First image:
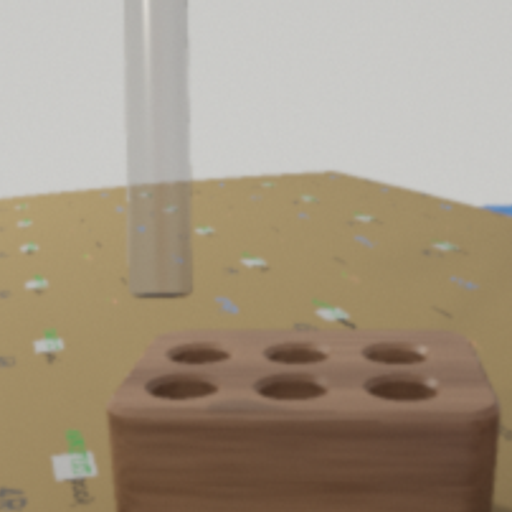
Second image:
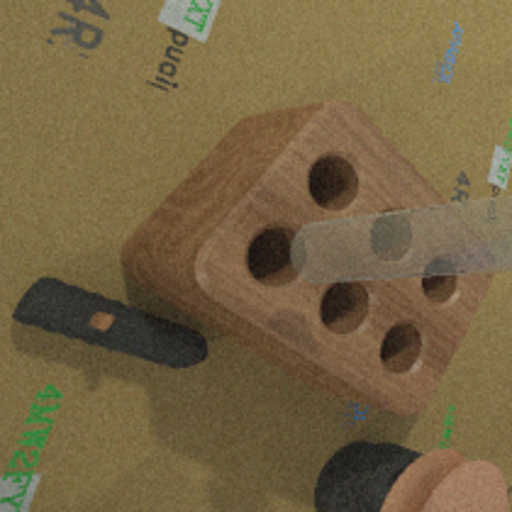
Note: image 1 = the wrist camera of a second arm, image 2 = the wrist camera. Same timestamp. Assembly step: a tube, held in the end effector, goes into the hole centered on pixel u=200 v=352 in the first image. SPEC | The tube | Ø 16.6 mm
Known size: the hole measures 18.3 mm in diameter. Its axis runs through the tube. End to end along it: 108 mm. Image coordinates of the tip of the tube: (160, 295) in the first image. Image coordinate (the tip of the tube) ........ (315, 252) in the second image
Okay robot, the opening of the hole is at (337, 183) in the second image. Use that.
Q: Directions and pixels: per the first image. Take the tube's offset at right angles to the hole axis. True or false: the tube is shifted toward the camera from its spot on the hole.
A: True

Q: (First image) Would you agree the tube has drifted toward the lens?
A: Yes

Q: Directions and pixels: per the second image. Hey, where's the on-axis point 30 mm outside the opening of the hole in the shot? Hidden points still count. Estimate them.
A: (395, 180)

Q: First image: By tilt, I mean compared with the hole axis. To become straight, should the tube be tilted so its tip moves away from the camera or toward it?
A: It should be tilted so its tip moves away from the camera.

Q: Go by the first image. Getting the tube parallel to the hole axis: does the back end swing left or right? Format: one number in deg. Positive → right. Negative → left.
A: -3

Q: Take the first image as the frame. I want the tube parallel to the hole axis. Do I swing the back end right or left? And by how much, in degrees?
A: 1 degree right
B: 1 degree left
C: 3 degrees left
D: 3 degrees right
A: C

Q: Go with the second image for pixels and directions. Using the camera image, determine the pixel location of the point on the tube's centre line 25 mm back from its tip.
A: (380, 246)

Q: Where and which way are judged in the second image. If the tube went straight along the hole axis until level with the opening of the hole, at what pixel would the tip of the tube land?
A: (268, 249)

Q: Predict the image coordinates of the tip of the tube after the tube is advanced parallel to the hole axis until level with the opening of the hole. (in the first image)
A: (166, 385)

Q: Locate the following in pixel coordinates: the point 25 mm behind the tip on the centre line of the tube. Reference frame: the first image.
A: (159, 199)

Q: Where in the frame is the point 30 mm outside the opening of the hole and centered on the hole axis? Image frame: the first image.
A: (195, 254)
